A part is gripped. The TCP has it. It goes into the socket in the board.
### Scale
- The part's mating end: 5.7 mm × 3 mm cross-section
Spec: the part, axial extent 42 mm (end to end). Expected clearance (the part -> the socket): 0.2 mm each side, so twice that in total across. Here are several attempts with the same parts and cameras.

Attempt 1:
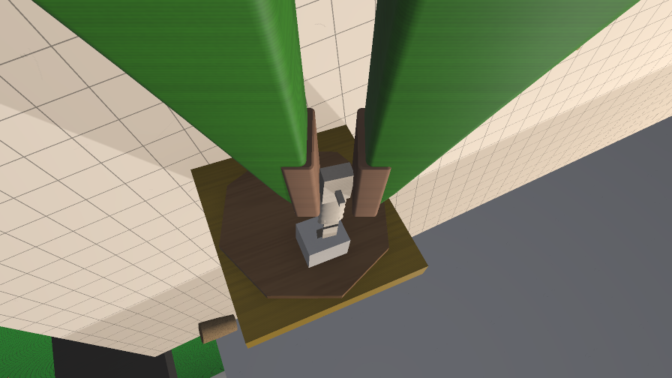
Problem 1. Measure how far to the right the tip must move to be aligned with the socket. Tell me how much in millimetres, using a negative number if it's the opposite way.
-2.1
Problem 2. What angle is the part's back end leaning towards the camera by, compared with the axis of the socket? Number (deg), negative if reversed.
0
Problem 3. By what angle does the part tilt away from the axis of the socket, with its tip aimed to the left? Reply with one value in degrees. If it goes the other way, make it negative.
0
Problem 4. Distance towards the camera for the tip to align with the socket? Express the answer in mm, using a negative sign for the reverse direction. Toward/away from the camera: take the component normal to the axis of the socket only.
-3.9
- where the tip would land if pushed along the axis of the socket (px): (327, 241)
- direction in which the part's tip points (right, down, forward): [-0.08, 0.53, 0.84]

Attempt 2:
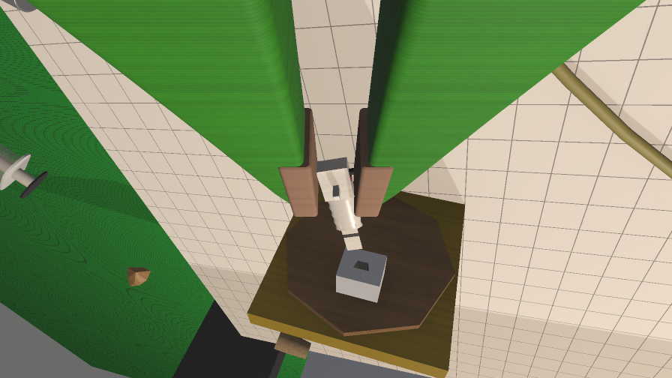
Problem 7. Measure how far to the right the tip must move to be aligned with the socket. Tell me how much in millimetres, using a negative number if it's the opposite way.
+3.3
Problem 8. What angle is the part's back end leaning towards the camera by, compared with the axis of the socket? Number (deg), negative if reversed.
0
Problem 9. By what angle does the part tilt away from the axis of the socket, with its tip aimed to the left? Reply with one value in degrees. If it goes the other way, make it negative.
-12
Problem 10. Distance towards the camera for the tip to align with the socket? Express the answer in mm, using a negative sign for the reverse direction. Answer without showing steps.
-2.3
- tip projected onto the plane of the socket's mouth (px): (353, 269)
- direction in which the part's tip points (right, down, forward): [0.20, 0.69, 0.69]

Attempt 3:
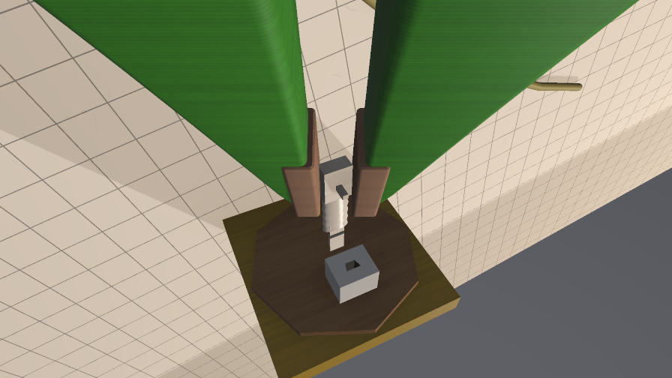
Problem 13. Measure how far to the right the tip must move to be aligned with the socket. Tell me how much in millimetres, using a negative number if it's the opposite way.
+6.7
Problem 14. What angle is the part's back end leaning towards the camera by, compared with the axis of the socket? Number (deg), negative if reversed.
0
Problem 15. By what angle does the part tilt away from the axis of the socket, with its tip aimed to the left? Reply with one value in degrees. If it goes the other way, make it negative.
0
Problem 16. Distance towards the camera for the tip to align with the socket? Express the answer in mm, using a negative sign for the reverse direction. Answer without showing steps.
-3.0
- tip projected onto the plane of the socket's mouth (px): (335, 270)
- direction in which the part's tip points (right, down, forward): [0.00, 0.68, 0.73]
